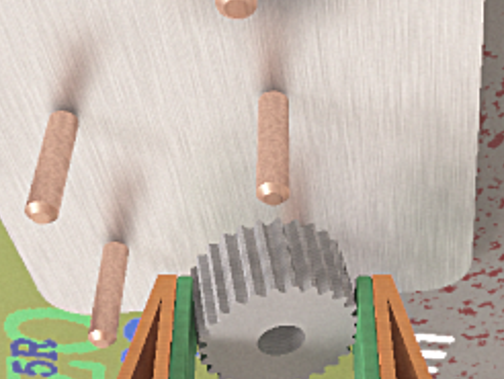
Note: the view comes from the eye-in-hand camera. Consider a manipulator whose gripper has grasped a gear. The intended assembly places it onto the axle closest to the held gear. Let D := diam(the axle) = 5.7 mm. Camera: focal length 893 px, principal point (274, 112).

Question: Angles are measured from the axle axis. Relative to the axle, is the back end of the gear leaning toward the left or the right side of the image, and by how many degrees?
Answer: Toward the right side, 10 degrees

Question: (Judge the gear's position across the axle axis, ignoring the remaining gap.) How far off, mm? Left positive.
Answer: 1 mm

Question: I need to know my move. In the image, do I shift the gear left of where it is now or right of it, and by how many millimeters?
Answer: Right of it, 1 mm

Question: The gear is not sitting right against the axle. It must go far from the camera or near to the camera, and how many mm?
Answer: Near to the camera, by 1 mm.

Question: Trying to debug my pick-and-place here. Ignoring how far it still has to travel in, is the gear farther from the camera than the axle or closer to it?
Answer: Farther

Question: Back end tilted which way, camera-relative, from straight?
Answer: Toward the camera.

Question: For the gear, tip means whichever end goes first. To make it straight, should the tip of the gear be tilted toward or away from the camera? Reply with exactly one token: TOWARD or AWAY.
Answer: TOWARD

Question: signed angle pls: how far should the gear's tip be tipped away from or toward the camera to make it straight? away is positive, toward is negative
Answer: -4°
